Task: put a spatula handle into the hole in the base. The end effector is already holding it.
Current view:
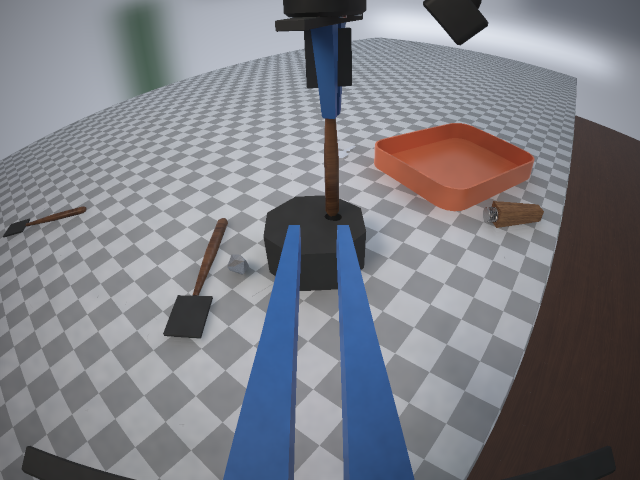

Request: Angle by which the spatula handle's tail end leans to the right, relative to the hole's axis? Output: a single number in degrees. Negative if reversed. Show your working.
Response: Leading end at (332, 214)
50 mm back along its center line: (331, 158)
If it were straight, that would be at (331, 158)
The difference has a component of 0.0 px to the left
At about 1.37 px/mm, that's 0.0 / 1.37 = 0.0 mm
Its tail end leans asin(0.0 / 50) = 0° that way
Answer: 0
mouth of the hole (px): (333, 216)
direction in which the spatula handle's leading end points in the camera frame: [0.04, 0.78, 0.63]
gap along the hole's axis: 1.1 mm
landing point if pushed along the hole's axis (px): (332, 215)
